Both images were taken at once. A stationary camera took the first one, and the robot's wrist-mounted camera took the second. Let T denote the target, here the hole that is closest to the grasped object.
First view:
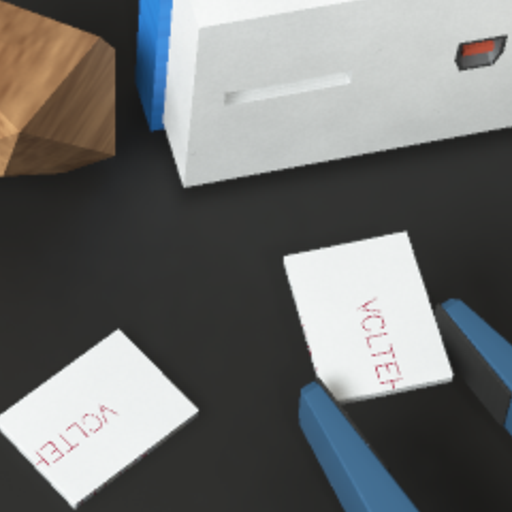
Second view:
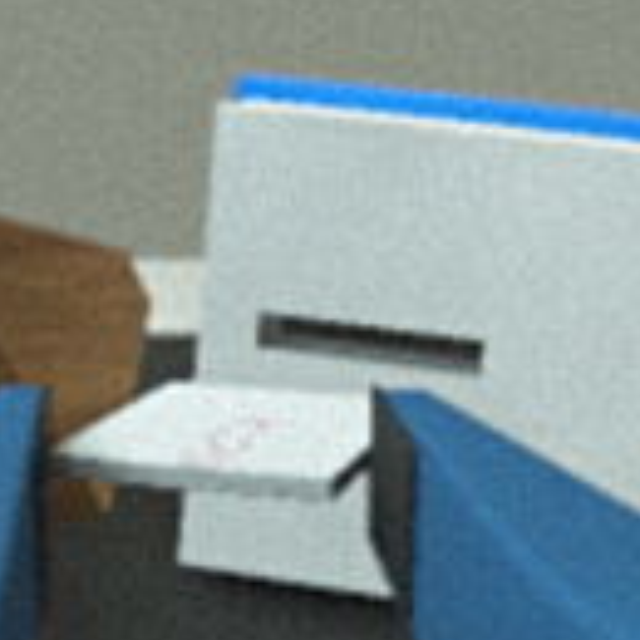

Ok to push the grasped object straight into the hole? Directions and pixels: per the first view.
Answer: Not yet. Twist the grasped object 4° clockwise, as seen from its rear end. Then guide it straight in.
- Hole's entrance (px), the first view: [288, 88]
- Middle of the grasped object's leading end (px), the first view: [344, 246]
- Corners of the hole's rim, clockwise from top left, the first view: [225, 93], [352, 70], [350, 83], [223, 106]
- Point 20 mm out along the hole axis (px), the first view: [316, 169]
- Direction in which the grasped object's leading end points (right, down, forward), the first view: [-0.21, -0.82, 0.53]
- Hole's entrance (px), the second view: [368, 344]
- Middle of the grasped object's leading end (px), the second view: [292, 402]
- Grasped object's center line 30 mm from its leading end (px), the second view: [194, 471]
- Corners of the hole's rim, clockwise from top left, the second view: [258, 310], [485, 340], [481, 378], [254, 348]
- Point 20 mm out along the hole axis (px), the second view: [330, 370]
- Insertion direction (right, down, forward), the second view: [0.32, -0.18, 0.93]
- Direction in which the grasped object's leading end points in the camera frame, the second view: [0.35, -0.20, 0.91]
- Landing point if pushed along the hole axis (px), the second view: [371, 346]
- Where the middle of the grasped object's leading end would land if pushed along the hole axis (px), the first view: [289, 88]

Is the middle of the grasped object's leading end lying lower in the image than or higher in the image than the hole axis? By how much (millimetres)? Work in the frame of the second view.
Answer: 0 mm

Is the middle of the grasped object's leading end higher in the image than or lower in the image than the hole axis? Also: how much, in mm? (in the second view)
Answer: 0 mm
